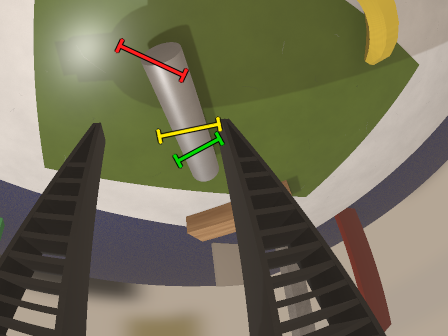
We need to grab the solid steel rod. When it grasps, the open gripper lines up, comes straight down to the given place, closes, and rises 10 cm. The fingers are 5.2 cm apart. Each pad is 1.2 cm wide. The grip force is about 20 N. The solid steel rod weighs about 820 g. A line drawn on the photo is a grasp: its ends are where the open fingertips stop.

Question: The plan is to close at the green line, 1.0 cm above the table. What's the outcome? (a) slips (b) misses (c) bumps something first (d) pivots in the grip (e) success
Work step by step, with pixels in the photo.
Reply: Open fingertips: (177, 161) and (219, 138)
Way in: clear.
The fingers overlap it by 2.1 cm from their tips.
Width at the pads: 3.6 cm
Once gripped, the pads press on it about 20° from head-on.
Weight: about 820 g
Center of mass: (188, 124), 4.4 cm horizontally from the middle of where it's gripped
That's more twist than the pads can resist.
Answer: d
